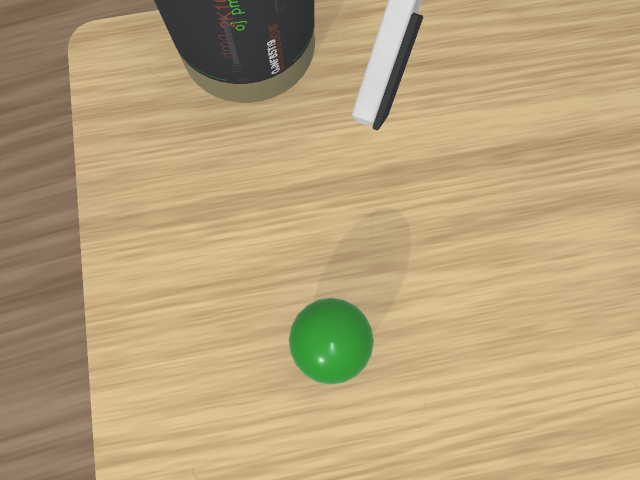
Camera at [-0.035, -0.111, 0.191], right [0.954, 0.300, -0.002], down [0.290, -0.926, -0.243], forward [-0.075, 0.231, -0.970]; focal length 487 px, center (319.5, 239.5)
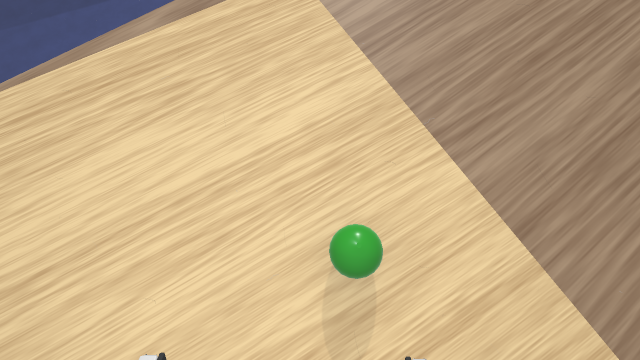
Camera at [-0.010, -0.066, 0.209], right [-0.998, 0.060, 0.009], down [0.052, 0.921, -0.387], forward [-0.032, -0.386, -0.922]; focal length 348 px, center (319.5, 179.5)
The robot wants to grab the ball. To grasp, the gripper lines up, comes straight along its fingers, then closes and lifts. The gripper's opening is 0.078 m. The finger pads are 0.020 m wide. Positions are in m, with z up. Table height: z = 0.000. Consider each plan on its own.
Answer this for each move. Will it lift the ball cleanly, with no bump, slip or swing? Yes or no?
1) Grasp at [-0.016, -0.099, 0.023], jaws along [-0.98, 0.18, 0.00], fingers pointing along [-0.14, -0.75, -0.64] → No
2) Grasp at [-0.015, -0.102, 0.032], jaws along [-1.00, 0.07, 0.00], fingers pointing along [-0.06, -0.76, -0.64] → No
